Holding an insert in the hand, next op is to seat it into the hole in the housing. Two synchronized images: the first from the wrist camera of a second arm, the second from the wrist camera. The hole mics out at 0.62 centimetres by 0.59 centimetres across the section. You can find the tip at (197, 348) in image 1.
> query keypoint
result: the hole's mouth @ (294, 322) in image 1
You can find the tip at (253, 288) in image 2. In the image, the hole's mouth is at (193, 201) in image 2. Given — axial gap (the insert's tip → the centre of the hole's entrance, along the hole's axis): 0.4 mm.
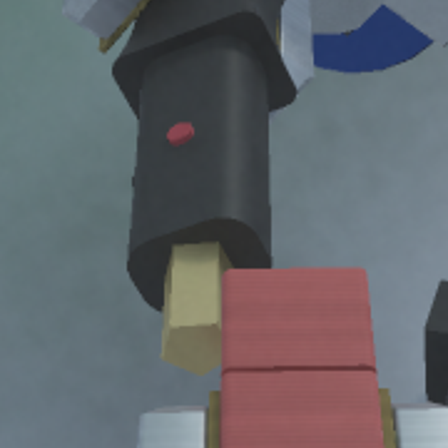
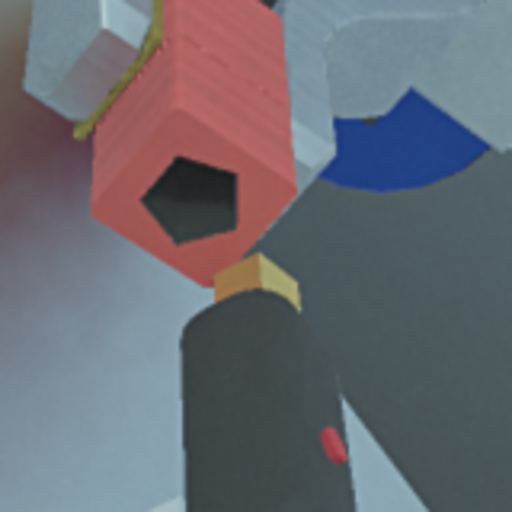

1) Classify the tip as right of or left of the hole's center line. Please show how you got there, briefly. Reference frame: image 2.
Tip at (253, 288), hole at (193, 201)
Gap along the axis ≈ 0.4 mm
Pushed straight in, it lands at (253, 285)
Its miss has a component of 56.7 px right
Scale that way ≈ 16.09 px/mm
Offset = 56.7 / 16.09 = 3.5 mm
Final answer: Right

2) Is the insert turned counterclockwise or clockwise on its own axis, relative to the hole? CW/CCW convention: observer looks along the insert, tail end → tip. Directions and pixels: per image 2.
Clockwise

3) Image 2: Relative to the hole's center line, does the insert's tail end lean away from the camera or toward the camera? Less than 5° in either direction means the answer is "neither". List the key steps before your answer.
If it were straight, the insert would be seen about 32° from end-on
It's seen about 31° from end-on
Its tail end leans 32 - 31 = 1° toward the camera, so its tip points away from the camera
Final answer: neither

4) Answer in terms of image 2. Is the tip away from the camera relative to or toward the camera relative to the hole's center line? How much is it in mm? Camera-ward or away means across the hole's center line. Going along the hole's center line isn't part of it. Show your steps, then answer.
Image 2: tip at (253, 288), hole at (193, 201)
Image 1: tip at (197, 348), hole at (294, 322)
Let g be the gap along the axis, d the offset away from image 2's camera, and s the offset to the right in image 2
s ≈ 3.5 mm
In image 2 it looks 5.5 mm out along the axis: 0.5 g + 0.87 d - 0.02 s = 5.5
In image 1 it looks -1.5 mm out along the axis: 0.64 g - 0.58 d + 0.5 s = -1.5
Solving: g = 0.5 mm, d = 6.1 mm
Final answer: Away, 6.1 mm

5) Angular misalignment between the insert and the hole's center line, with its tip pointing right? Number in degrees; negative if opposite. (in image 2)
-1

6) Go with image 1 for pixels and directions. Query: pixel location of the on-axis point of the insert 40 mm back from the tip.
(206, 37)

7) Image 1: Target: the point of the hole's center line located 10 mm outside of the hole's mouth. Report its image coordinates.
(290, 232)

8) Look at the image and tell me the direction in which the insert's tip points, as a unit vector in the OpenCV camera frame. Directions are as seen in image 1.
[0.02, 0.63, -0.78]

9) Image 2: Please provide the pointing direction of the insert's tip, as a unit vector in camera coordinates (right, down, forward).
[-0.06, -0.60, 0.80]

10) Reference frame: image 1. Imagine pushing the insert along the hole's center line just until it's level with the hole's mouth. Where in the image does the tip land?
(197, 352)

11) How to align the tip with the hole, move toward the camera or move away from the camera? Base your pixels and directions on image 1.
Toward

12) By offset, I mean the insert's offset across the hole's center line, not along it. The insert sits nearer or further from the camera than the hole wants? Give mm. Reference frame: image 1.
Further, 2.7 mm.

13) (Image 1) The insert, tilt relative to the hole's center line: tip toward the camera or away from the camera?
Away

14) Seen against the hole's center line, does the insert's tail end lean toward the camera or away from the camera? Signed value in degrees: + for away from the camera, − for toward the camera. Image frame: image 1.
-2
